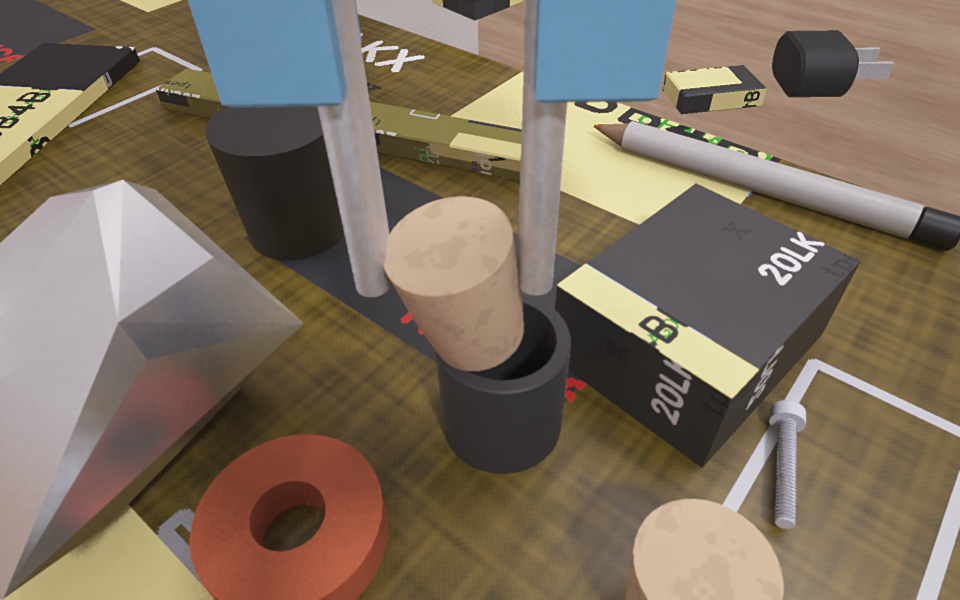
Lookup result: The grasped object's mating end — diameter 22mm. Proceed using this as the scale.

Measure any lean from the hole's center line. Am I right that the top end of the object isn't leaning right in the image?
Yes
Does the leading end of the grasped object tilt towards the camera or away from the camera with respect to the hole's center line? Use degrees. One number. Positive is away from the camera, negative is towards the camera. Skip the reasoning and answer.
6
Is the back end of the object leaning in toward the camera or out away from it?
toward
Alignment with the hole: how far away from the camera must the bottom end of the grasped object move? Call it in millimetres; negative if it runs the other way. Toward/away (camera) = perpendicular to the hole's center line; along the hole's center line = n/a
0.4
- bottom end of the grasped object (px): (478, 332)
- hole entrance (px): (502, 337)
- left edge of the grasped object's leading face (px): (434, 337)
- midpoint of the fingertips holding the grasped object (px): (455, 277)
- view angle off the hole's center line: 42 degrees
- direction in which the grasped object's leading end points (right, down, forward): [0.20, 0.61, 0.77]
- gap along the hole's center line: 2.2 mm
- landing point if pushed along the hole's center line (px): (478, 339)
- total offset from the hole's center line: 5.0 mm
